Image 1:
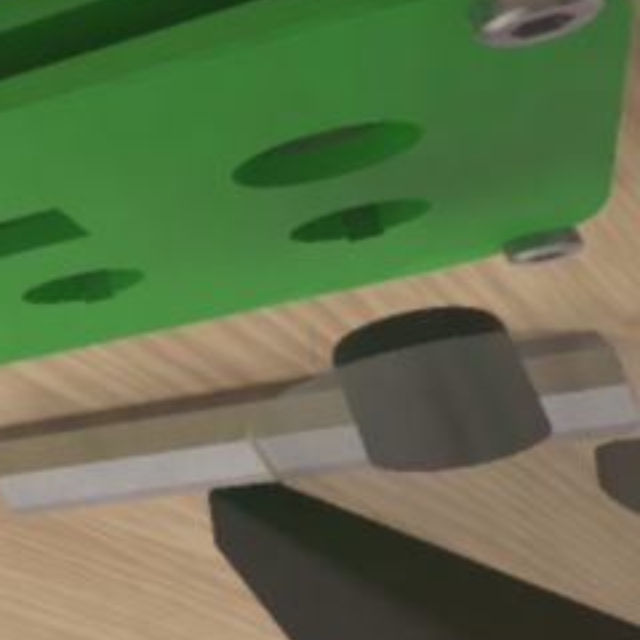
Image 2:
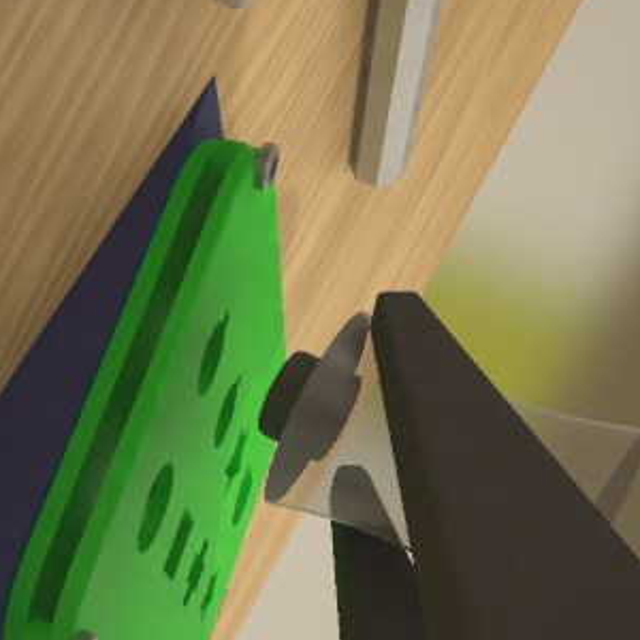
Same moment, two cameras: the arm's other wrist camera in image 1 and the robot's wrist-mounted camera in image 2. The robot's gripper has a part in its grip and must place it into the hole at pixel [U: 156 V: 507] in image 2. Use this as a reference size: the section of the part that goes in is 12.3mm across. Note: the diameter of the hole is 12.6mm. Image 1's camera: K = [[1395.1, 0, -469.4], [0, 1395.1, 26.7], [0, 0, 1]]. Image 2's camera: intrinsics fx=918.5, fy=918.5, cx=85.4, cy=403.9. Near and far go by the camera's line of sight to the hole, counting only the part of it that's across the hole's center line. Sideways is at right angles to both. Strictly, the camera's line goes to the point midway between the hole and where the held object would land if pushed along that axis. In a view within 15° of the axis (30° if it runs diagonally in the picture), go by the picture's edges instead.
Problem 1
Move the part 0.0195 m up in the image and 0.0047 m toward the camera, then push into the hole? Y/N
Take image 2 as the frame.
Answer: No. That move goes the wrong way. Tilt the part's back end 10 deg up in the image and 5 deg away from the camera, pivoting on its tip. Move the part 0.0195 m down in the image and 0.0047 m toward the camera. Then slide it straight in.
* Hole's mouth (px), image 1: (325, 156)
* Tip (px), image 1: (413, 338)
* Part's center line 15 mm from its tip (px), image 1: (494, 531)
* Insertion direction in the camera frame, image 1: [-0.10, -0.89, 0.44]
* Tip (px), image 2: (279, 391)
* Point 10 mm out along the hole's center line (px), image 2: (228, 532)
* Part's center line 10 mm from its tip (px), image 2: (349, 424)
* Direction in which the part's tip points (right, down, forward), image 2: [-0.81, -0.43, 0.40]
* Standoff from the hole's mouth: 0.0103 m
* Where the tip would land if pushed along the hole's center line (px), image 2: (206, 370)
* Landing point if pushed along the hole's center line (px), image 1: (365, 213)
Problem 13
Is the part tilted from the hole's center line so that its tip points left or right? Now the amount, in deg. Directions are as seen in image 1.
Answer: Left, 1 deg
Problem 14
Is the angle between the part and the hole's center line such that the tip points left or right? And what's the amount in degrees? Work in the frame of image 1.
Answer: Left, 1 deg
